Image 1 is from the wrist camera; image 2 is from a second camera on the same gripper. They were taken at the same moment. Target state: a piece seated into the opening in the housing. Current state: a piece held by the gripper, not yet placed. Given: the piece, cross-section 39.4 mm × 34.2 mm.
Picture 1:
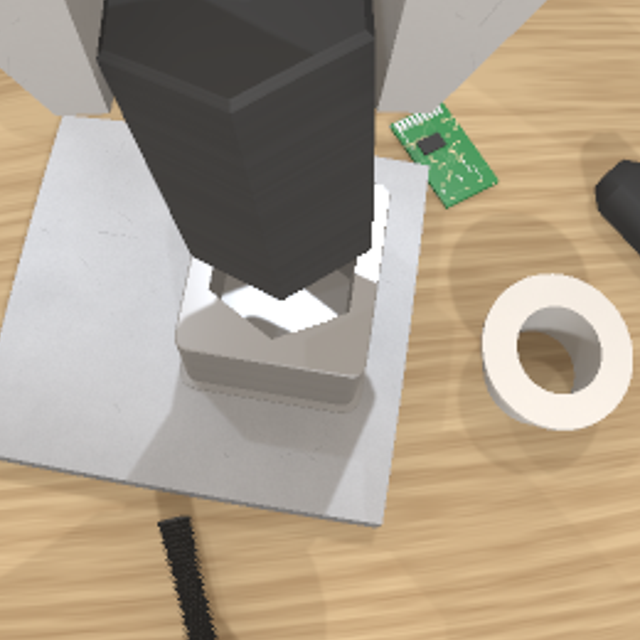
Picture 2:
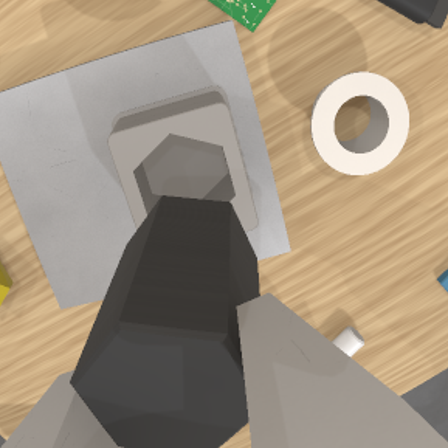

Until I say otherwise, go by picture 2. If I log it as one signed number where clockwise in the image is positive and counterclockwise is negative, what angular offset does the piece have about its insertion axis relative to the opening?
-10°
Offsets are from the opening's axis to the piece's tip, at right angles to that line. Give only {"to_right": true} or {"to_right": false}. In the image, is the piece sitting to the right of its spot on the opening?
{"to_right": true}
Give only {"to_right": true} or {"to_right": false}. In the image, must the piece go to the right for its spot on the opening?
{"to_right": false}
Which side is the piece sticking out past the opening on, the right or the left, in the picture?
right
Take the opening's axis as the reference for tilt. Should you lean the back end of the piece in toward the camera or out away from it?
toward
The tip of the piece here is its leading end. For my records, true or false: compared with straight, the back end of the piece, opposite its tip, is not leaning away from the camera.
False
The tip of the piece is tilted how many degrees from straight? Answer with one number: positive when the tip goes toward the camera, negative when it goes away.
+2°
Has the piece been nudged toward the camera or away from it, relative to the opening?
Away from it
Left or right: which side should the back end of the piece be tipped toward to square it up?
Right
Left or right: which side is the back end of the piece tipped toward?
Left
